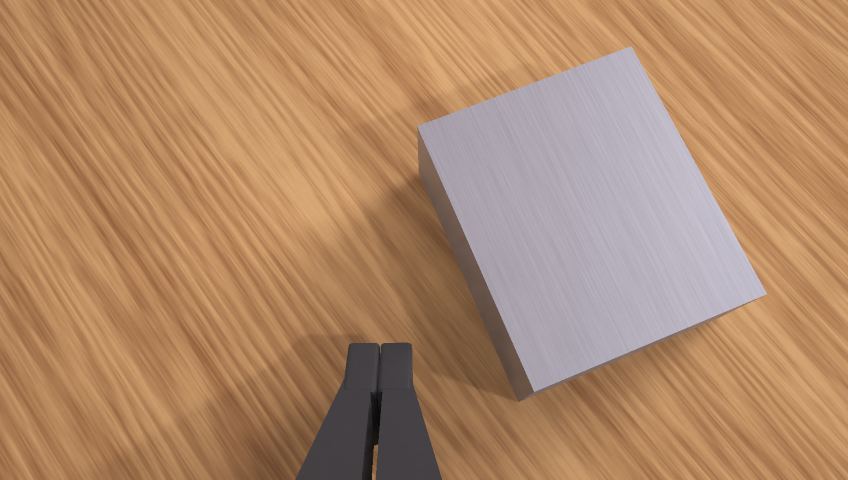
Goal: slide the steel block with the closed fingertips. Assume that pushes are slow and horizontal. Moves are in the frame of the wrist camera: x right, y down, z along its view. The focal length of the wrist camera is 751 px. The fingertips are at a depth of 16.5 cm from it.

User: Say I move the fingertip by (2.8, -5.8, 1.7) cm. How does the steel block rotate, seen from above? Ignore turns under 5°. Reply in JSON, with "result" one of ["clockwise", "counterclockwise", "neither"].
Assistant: {"result": "clockwise"}
